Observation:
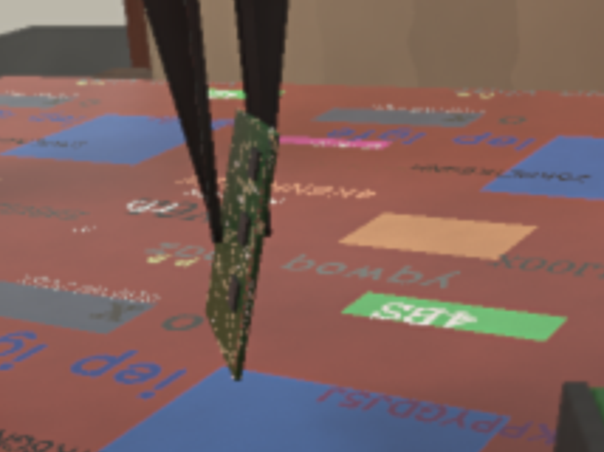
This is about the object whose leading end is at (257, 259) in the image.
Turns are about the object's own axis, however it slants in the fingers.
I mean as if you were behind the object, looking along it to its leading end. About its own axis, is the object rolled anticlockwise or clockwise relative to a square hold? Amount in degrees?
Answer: anticlockwise, 15°

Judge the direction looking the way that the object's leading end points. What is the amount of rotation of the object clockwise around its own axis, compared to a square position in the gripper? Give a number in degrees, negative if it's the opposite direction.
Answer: -15

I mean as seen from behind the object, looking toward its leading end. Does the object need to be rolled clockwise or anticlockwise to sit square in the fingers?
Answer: clockwise
